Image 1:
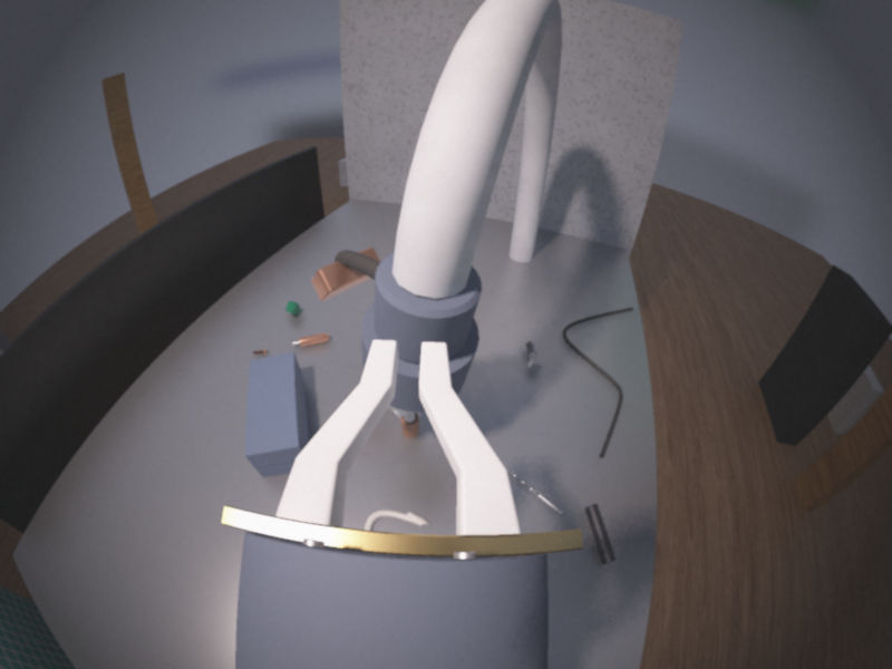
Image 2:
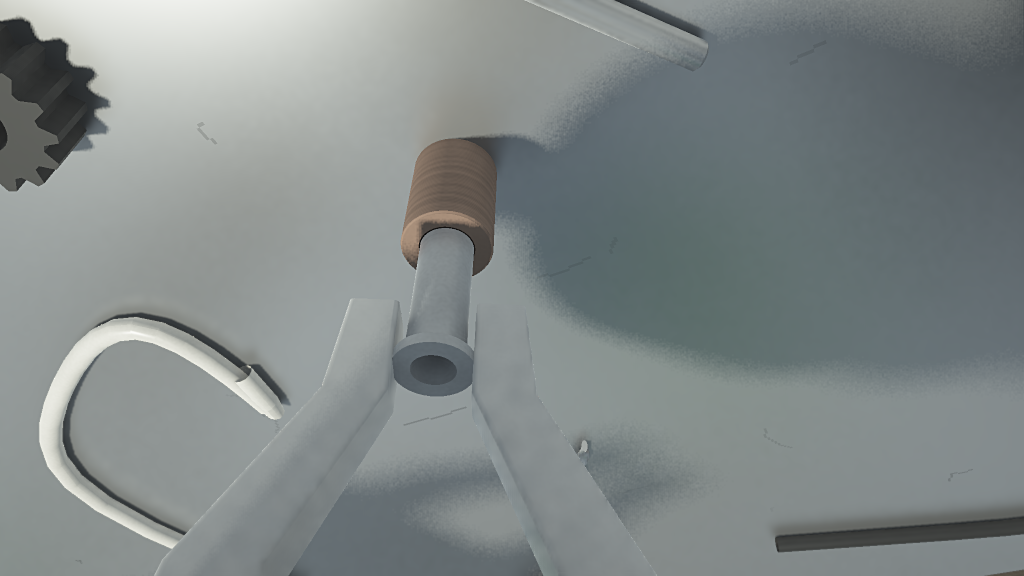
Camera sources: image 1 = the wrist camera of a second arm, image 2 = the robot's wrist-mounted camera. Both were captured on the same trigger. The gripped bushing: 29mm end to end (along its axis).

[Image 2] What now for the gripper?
It's lined up and straight, so guide it straight in.

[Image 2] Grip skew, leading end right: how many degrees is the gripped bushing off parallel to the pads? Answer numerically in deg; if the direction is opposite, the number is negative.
0
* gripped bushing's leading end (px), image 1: (409, 417)
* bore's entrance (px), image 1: (409, 417)
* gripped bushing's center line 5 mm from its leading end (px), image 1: (409, 414)
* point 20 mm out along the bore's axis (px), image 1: (408, 405)
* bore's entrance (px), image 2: (447, 248)
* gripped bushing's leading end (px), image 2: (447, 248)
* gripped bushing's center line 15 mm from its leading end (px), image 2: (440, 305)
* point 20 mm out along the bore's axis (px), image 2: (437, 326)
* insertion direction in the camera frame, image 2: [0.01, -0.70, 0.71]
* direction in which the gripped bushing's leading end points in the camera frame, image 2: [0.01, -0.70, 0.71]
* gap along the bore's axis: 0.2 mm
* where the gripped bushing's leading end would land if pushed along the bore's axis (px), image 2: (447, 248)
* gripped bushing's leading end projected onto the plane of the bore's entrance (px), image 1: (409, 417)

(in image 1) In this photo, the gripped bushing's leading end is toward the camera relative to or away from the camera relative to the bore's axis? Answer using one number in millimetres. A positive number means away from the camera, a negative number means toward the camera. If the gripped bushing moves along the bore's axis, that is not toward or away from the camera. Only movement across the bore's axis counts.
0.1

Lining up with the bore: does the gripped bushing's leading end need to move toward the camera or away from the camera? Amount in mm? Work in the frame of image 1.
0.1 mm toward
